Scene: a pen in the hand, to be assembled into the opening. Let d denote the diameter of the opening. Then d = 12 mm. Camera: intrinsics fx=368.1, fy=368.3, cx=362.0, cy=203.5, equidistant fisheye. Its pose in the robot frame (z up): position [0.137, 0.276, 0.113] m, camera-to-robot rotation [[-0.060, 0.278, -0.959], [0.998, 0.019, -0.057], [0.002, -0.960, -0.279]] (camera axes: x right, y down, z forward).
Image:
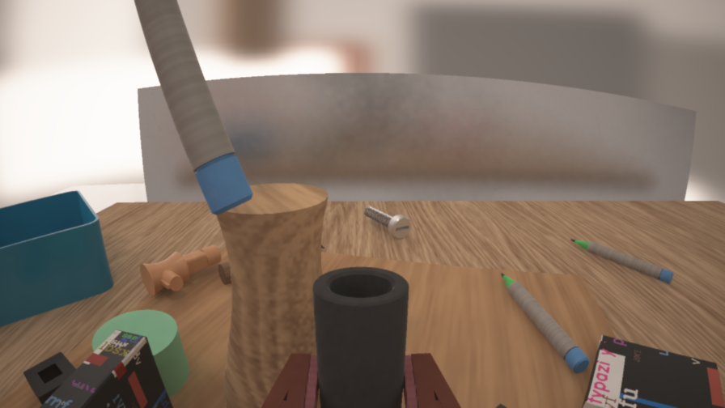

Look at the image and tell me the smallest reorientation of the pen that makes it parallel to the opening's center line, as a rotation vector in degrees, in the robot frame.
[-23, 0, -2]
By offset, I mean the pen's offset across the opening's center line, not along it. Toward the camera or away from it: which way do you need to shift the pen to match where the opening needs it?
Toward
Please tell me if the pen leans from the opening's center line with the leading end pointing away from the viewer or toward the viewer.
toward
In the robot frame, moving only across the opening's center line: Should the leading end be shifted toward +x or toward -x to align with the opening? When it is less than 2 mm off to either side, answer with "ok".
+x
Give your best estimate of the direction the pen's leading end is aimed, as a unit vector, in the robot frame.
[0.09, 0.41, -0.91]
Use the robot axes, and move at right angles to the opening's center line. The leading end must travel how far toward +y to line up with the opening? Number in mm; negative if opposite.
+29.8
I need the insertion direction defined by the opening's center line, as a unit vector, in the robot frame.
[0.09, 0.01, -1.00]
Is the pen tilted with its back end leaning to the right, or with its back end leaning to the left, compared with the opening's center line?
left
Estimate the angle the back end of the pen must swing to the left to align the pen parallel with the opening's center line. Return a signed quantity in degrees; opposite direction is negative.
-22.6
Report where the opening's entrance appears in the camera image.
(360, 282)
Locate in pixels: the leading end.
(234, 207)
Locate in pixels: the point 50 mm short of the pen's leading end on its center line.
(162, 22)
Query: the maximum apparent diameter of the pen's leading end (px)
37 px
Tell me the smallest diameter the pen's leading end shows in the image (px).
0 px
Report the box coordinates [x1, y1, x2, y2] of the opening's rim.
[329, 271, 392, 296]
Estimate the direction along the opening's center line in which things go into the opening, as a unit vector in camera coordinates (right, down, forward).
[0.00, 0.98, 0.19]
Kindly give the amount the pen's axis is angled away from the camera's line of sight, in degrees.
89.7 deg
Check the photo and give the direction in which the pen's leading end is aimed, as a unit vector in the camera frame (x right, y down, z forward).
[0.40, 0.91, 0.14]
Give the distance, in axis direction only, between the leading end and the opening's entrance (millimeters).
11.6 mm
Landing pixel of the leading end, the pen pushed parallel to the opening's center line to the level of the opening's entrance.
(238, 255)
